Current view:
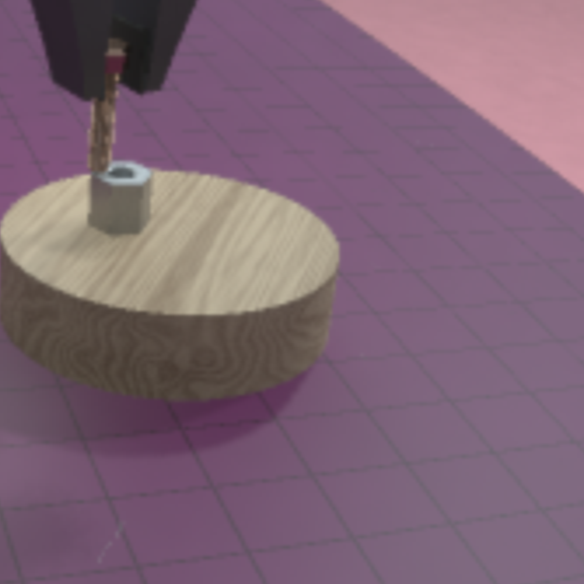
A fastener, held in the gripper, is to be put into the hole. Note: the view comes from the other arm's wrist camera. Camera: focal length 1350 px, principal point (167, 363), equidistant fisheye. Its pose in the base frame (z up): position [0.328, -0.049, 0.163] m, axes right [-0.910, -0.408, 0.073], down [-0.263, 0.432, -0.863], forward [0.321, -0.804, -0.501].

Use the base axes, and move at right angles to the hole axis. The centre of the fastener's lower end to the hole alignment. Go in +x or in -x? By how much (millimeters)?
-x, 6 mm

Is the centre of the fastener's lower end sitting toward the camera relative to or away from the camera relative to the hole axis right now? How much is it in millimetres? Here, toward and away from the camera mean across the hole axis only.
Hard to tell from this view: probably between 3 mm toward and 8 mm away. A closer look or another angle would help.

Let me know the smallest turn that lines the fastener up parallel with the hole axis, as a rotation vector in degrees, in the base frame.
[3, 3, 0]

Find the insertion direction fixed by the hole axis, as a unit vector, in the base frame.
[0.00, 0.00, -1.00]

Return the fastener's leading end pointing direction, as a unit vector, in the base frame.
[0.05, -0.04, -1.00]

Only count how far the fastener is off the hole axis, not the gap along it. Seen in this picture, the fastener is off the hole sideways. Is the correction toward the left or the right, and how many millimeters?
Toward the right, 6 mm

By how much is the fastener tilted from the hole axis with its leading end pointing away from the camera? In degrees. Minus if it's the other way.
3.5

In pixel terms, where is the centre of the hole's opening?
(121, 172)

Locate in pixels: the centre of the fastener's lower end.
(98, 168)

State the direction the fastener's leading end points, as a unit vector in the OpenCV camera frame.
[-0.10, 0.83, 0.55]

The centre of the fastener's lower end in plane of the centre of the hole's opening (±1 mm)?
Yes

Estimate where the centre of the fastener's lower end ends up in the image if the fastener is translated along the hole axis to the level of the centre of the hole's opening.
(98, 169)
